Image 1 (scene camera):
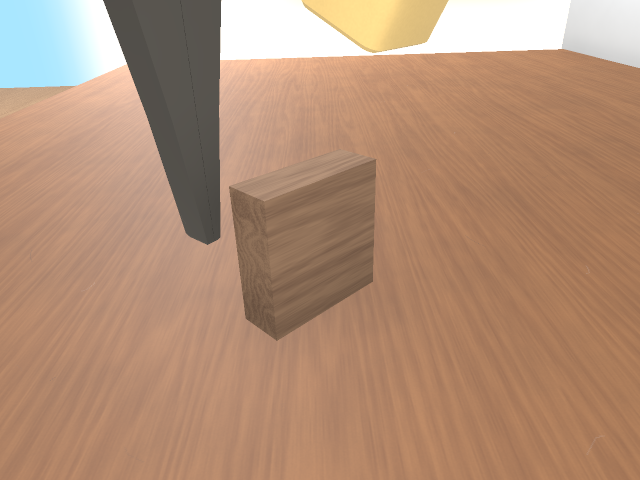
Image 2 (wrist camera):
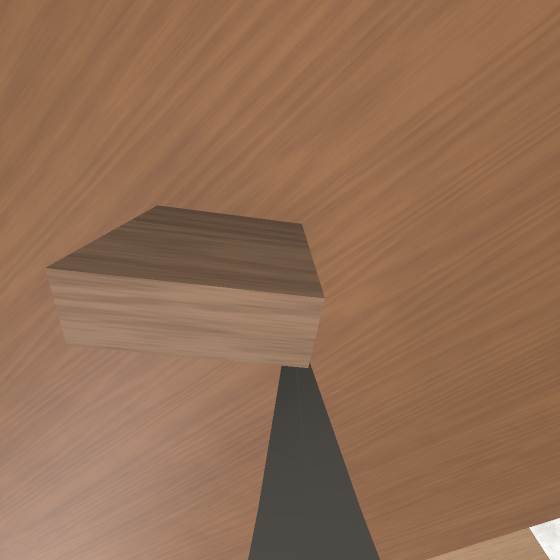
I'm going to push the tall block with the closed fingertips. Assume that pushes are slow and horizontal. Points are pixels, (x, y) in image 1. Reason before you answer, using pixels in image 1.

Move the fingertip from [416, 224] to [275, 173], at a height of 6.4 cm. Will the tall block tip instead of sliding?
Center of mass: [309, 240]
The push is 6.4 cm up, and the edge of the base is 1.2 cm past the center of mass.
Tipping takes table friction over about 0.2, and most tables have more.
Answer: Yes
